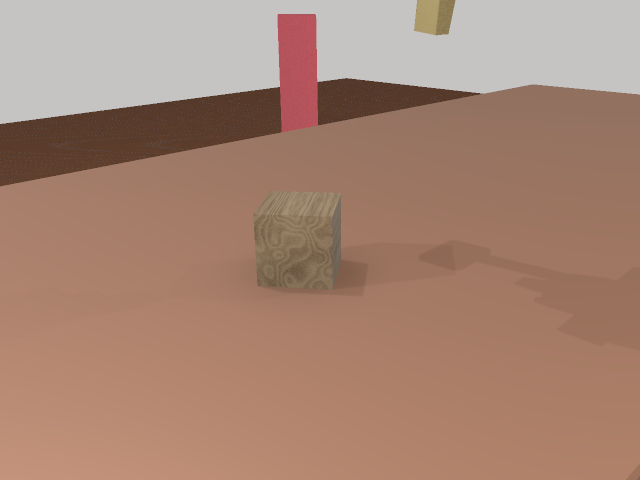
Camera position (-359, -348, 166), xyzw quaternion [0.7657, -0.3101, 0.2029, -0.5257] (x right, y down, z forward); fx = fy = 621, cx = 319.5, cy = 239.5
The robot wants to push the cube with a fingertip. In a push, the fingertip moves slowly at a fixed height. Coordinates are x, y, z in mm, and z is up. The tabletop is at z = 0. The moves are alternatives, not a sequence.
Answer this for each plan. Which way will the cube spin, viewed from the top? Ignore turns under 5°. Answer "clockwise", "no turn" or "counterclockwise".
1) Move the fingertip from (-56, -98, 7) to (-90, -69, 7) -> counterclockwise
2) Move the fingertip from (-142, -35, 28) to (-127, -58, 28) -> no turn
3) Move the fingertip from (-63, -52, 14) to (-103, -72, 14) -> clockwise
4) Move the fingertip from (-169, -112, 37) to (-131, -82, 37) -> no turn
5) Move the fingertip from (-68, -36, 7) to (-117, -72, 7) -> no turn
